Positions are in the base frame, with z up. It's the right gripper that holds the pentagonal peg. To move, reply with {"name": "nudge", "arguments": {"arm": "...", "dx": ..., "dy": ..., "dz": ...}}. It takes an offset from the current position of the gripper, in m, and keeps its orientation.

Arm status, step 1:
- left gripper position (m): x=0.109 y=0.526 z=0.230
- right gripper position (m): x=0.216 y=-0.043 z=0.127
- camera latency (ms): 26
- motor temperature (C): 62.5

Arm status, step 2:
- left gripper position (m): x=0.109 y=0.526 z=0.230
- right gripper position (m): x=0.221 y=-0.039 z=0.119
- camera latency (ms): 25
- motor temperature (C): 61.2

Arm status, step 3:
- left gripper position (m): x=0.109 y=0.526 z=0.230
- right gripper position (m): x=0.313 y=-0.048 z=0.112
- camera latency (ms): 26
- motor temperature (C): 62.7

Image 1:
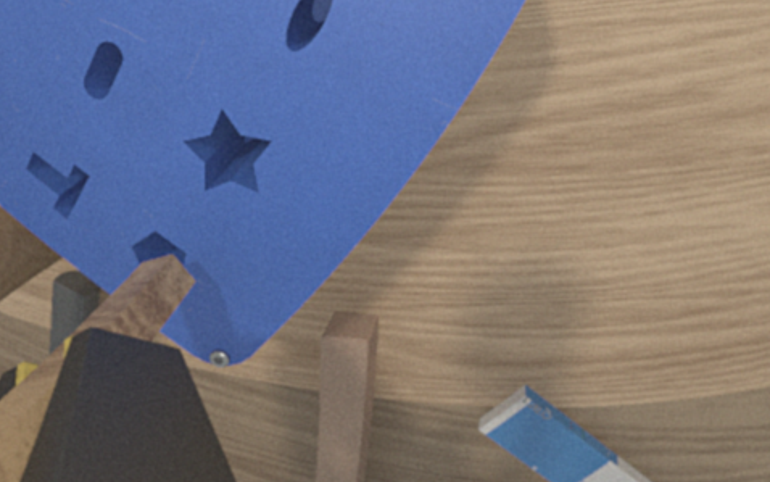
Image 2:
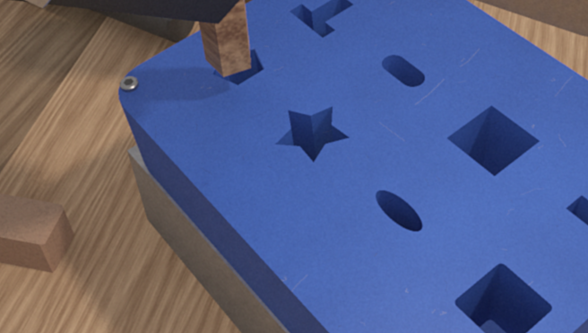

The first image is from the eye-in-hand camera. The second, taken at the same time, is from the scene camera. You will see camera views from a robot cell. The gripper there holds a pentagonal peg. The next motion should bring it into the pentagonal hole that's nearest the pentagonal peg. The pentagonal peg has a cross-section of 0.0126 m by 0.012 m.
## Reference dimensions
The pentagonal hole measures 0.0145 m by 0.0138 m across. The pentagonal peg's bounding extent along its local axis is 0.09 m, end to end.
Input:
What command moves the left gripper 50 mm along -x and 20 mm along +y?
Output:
{"name": "nudge", "arguments": {"arm": "left", "dx": -0.050, "dy": 0.020, "dz": 0.000}}

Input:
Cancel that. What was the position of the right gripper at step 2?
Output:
x=0.221 y=-0.039 z=0.119
